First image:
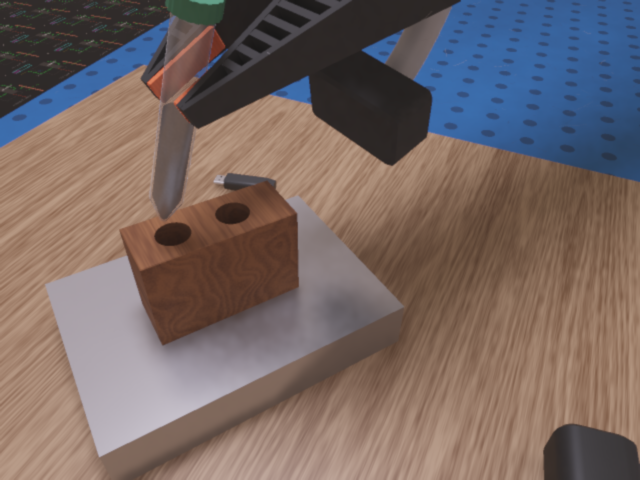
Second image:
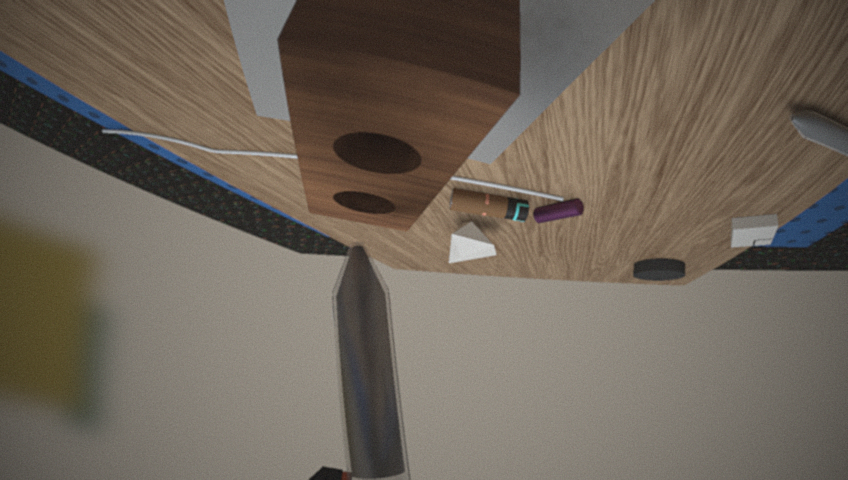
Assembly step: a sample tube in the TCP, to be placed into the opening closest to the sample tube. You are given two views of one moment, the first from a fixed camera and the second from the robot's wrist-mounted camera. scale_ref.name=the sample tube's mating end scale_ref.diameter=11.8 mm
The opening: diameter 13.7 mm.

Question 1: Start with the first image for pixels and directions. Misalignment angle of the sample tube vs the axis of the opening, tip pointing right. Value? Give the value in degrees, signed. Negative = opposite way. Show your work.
Tip at [163, 218]
50 mm back along its center line: [180, 102]
If it were straight, that would be at [133, 90]
The difference has a component of 42.9 px right
At about 3.44 px/mm, that's 42.9 / 3.44 = 12.5 mm
Its rear end leans asin(12.5 / 50) = 14° that way, so its tip points left
Answer: -14
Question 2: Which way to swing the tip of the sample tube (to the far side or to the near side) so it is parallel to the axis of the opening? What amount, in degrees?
near side, 10°
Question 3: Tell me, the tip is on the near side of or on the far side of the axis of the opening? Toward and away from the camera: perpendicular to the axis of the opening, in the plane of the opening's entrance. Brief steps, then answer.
The first image: tip at [163, 218], opening at [172, 233]
The second image: tip at [357, 244], opening at [364, 203]
Let g be the gap along the axis, d the offset away from the first image's camera, and s the offset to the right in the first image
s ≈ -2.0 mm
In the first image it looks 6.2 mm out along the axis: 0.77 g + 0.64 d = 6.2
In the second image it looks 0.2 mm across the axis (right is positive): -0.98 d + 0.22 s = 0.2
Solving: g = 8.6 mm, d = -0.7 mm
Answer: near side
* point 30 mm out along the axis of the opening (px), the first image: [157, 167]
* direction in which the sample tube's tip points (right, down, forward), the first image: [-0.30, 0.66, 0.68]
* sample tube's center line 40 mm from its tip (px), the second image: [374, 440]
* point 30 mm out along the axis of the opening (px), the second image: [339, 345]
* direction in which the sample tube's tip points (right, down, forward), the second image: [-0.12, -0.91, 0.39]
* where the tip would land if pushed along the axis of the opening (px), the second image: [364, 206]
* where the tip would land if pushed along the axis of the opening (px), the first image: [167, 236]
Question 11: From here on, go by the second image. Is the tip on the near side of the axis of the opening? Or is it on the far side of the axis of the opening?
far side
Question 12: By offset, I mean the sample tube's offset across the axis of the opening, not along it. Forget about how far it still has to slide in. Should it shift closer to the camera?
Yes
